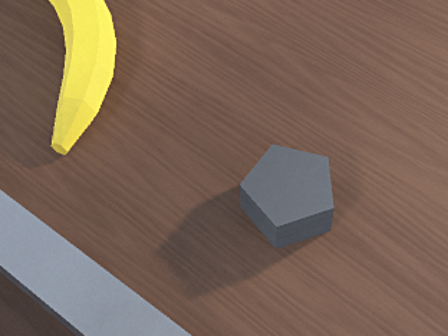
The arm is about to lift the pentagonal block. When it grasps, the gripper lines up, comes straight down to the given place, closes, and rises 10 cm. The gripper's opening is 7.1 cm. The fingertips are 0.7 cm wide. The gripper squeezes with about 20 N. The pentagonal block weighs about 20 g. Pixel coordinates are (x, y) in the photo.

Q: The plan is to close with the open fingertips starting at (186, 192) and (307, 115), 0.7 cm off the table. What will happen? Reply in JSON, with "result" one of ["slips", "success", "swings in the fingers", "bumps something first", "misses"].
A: {"result": "misses"}
